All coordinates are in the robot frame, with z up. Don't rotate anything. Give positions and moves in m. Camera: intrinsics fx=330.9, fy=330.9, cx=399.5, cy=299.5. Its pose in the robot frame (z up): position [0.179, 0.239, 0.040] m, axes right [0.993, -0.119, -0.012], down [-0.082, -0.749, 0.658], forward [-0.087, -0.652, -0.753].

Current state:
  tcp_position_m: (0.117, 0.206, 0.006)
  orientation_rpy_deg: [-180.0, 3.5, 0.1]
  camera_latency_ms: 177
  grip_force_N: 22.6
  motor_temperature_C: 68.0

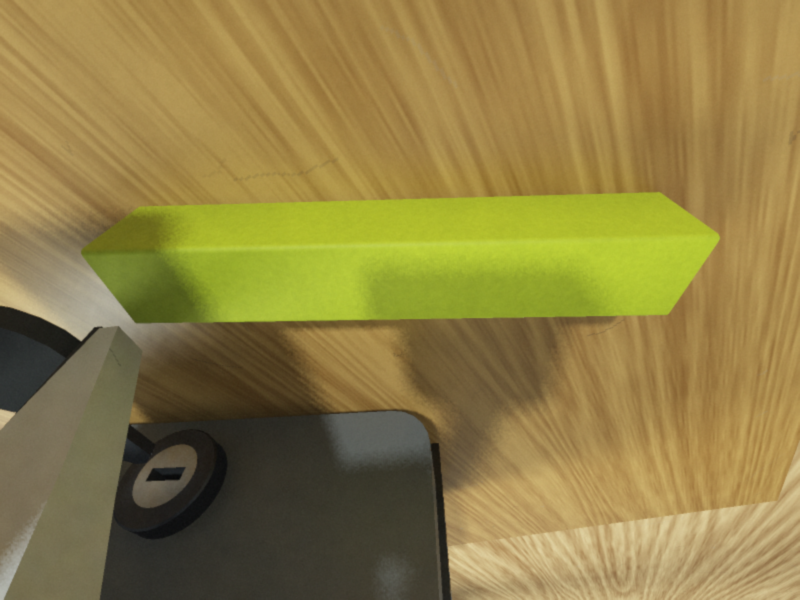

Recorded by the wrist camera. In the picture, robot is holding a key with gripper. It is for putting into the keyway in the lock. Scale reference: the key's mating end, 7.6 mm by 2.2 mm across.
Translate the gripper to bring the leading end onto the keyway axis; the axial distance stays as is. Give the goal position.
(0.117, 0.206, 0.006)
